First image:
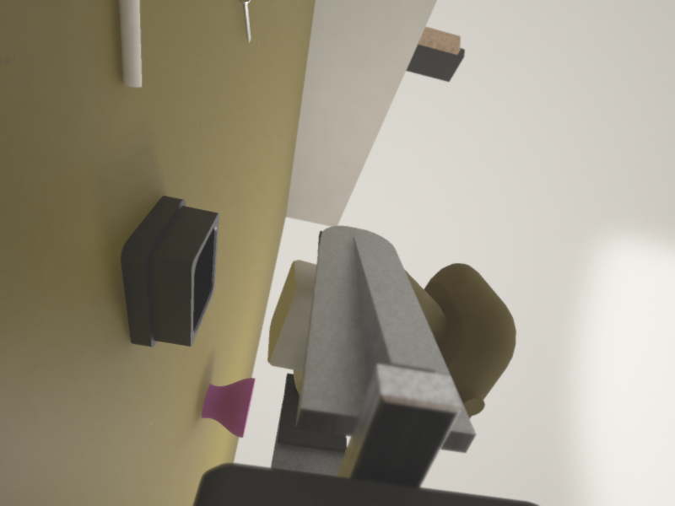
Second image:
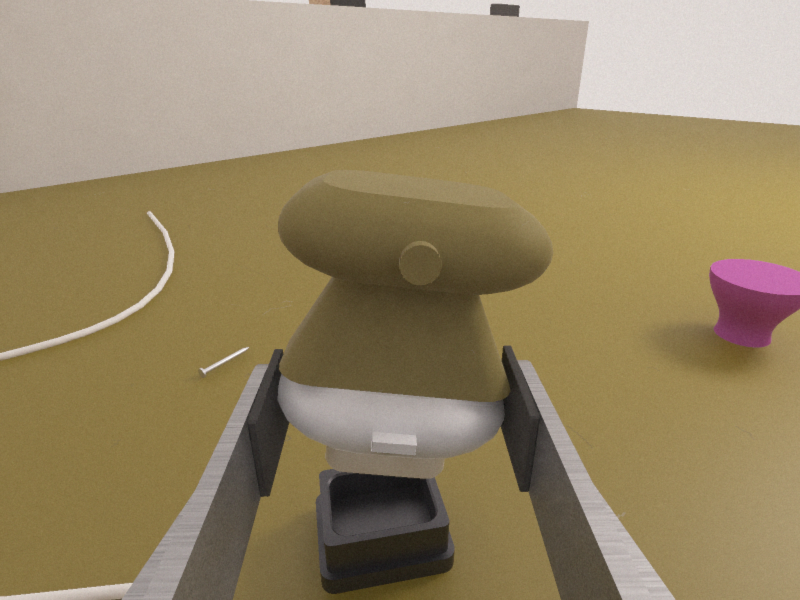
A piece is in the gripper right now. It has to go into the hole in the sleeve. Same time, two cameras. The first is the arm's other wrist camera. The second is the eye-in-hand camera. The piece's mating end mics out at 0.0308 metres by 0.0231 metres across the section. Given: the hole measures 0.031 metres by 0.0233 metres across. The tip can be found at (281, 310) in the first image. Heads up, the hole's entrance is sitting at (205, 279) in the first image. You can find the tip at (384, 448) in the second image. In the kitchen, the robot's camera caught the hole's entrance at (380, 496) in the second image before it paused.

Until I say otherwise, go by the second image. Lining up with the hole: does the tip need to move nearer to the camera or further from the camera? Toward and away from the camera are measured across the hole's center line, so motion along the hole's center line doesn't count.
further
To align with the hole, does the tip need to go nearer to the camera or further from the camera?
further
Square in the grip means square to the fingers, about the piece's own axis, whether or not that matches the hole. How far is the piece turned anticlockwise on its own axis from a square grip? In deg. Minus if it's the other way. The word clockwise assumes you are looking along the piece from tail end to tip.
0.4
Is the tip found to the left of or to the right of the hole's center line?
right
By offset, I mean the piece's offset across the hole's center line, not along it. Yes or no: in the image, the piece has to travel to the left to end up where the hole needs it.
Yes
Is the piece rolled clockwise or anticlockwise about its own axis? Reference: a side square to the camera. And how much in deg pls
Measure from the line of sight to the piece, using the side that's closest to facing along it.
anticlockwise, 4.6 deg
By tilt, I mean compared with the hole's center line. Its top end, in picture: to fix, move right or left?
left
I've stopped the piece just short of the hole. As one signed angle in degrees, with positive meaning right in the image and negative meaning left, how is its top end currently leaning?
7.6°
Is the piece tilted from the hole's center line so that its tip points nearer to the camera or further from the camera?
nearer
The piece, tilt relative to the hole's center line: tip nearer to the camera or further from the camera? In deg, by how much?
nearer, 5.4 deg
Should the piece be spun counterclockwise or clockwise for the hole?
Counterclockwise
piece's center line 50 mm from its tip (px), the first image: (416, 341)
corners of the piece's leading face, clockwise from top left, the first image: (294, 256), (295, 293), (267, 367), (269, 324)
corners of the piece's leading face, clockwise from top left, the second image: (334, 420), (433, 428), (441, 480), (326, 470)
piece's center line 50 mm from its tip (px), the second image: (407, 275)
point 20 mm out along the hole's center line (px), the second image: (379, 446)
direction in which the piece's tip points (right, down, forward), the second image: [-0.12, 0.93, 0.35]
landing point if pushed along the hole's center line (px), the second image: (386, 516)
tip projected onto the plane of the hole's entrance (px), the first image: (198, 295)
